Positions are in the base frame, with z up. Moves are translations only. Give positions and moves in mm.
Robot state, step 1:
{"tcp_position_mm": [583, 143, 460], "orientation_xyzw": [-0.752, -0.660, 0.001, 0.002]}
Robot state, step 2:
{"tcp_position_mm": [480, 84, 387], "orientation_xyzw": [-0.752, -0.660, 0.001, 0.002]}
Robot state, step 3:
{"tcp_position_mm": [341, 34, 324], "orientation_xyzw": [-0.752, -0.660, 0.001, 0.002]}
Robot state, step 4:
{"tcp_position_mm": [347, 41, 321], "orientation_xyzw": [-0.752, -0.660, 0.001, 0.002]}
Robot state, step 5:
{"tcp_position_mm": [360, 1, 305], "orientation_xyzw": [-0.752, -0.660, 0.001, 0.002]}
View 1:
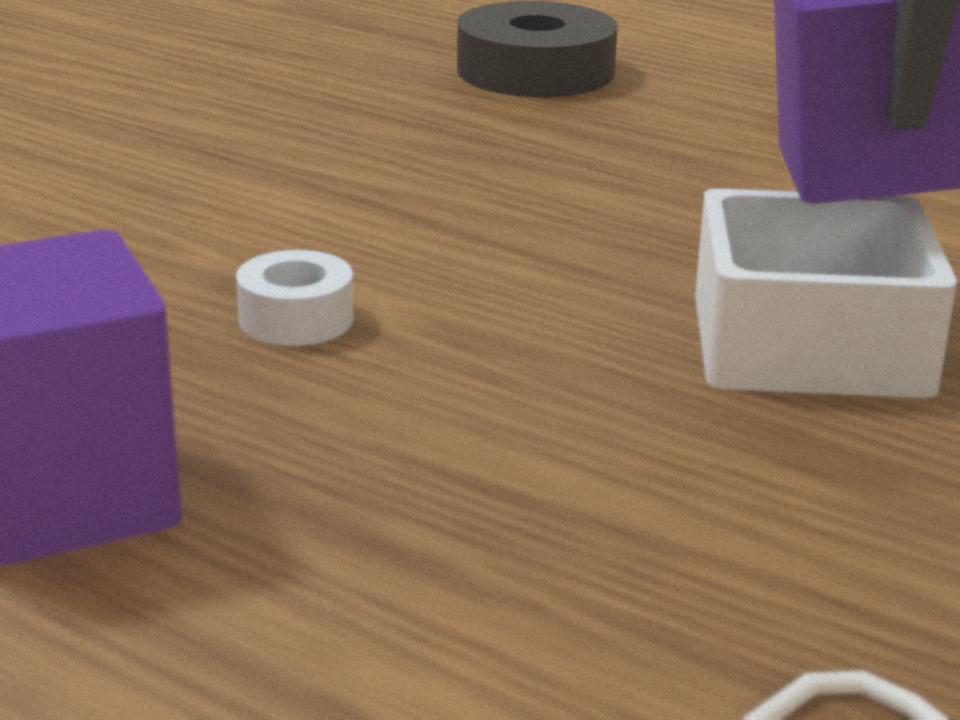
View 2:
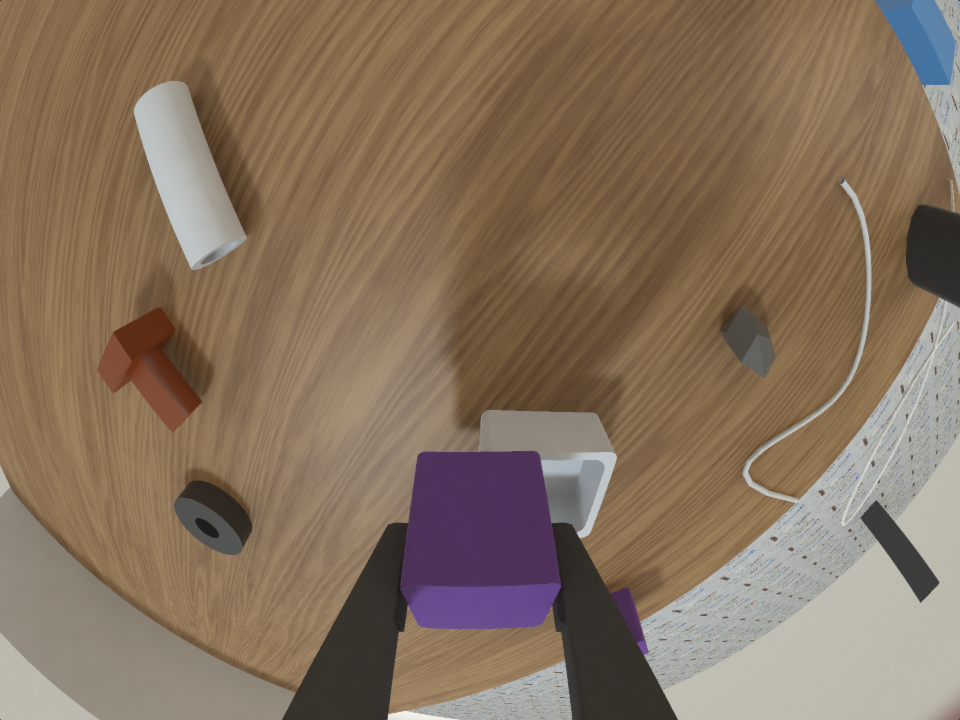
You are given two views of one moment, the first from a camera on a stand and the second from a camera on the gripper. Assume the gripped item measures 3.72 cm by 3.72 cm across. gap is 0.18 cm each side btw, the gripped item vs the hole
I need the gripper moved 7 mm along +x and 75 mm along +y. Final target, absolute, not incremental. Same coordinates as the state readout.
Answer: [367, 76, 305]
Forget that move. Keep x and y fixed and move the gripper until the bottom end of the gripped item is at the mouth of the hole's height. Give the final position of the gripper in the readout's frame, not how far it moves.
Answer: [360, 1, 298]
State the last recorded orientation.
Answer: [-0.752, -0.660, 0.001, 0.002]
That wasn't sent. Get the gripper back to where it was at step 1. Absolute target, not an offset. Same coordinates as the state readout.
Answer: [583, 143, 460]
